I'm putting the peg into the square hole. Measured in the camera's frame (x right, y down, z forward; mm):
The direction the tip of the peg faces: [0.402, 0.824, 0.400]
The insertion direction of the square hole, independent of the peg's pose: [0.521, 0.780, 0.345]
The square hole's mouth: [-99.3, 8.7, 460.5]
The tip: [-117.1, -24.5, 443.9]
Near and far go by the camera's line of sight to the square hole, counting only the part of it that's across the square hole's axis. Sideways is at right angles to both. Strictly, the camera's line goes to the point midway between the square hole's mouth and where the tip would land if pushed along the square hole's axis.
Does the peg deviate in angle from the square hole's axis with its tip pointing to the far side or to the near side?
far side

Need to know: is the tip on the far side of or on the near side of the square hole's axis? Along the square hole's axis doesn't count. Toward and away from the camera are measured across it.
near side

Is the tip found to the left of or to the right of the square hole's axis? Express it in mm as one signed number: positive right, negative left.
3.1

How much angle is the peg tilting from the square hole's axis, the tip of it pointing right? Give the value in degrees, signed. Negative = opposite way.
-6
